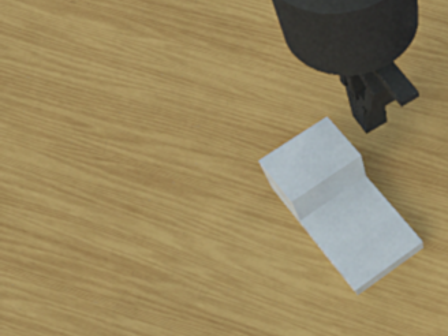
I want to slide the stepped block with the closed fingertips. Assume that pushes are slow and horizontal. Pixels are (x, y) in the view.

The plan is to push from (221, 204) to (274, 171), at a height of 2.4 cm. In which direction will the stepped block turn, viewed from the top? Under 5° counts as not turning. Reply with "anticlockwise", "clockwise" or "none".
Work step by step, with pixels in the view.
In the view, it goes mostly right.
The center of mass is at (329, 190). Projected to the push's height, it's at (326, 184).
The push's line passes above the center of mass.
Pushing right, above the center of mass, turns it clockwise.
Answer: clockwise
